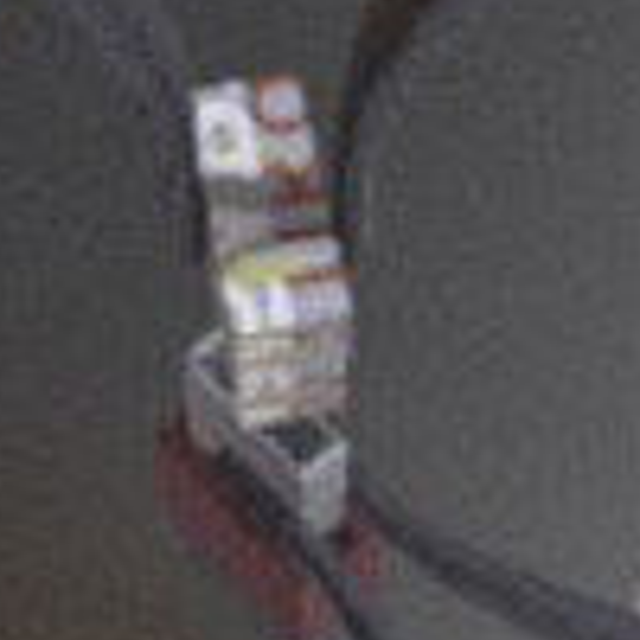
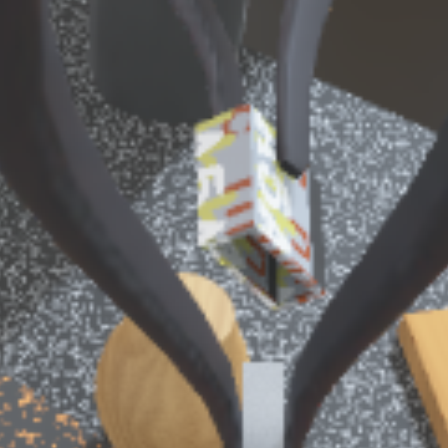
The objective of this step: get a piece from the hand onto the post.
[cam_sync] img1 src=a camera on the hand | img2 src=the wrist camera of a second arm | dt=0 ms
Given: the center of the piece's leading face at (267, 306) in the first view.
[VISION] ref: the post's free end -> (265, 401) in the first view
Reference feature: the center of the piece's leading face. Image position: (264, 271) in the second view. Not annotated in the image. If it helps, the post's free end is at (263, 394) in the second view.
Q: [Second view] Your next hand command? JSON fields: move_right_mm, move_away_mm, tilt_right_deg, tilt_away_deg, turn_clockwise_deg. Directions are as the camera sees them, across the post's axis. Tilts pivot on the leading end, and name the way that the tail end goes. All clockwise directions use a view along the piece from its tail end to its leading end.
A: {"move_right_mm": -0.3, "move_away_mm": 0.2, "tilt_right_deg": 2, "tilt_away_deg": 2, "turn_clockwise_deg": -31}
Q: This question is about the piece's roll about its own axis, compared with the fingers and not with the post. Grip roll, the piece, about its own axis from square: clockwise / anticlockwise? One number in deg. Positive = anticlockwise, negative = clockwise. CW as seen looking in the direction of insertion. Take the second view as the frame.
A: 11
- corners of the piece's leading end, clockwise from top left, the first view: (194, 208), (294, 190), (343, 408), (239, 427)
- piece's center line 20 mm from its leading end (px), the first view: (266, 216)
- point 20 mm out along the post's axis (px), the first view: (264, 320)
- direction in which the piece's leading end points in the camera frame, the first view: [0.01, 0.32, 0.95]
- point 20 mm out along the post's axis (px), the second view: (263, 287)
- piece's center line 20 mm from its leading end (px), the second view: (261, 169)
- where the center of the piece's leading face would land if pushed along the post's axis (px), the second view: (264, 394)
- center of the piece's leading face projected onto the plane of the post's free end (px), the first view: (268, 401)
